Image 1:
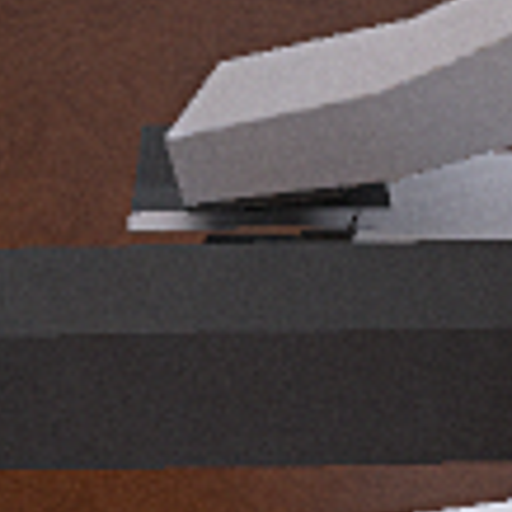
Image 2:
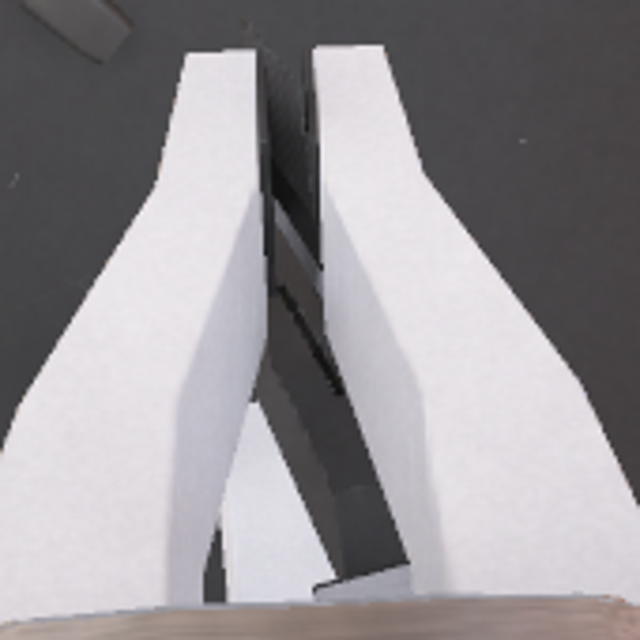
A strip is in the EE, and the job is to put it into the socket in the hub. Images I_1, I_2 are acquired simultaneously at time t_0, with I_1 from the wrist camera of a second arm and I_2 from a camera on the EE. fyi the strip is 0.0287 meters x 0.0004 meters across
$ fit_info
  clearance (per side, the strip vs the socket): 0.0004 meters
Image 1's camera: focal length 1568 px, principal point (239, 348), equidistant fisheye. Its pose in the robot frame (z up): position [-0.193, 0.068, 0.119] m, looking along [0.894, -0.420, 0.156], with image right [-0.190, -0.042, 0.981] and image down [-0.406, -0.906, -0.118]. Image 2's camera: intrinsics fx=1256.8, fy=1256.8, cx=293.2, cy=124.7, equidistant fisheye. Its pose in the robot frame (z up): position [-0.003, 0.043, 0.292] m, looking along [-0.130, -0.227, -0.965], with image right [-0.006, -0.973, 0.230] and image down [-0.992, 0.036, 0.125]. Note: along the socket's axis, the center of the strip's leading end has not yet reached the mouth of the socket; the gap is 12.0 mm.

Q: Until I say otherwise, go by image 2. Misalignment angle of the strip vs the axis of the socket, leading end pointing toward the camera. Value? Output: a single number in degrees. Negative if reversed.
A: 0

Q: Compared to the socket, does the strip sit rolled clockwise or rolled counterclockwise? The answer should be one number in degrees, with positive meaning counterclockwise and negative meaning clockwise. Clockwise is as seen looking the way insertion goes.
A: 0

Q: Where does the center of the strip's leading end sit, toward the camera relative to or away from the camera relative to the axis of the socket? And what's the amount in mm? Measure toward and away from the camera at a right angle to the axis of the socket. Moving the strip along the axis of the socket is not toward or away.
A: 0.0 mm

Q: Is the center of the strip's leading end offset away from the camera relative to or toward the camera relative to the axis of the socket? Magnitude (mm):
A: 0.0 mm

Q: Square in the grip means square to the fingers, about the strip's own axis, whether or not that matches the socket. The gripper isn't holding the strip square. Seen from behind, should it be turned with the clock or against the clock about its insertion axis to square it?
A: It should be turned with the clock.
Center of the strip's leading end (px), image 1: (261, 230)
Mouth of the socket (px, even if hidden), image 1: (263, 292)
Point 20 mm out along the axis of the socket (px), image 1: (261, 196)
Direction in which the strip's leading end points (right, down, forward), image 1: [0.00, 0.57, -0.82]
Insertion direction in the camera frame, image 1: [0.00, 0.57, -0.82]
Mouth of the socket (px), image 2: (308, 334)
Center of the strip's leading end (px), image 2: (294, 249)
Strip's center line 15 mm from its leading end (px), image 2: (278, 134)
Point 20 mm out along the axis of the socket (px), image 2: (288, 189)
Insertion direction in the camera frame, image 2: [0.12, 0.93, 0.36]
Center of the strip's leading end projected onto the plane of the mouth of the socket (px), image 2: (306, 334)
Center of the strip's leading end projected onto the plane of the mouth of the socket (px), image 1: (262, 290)
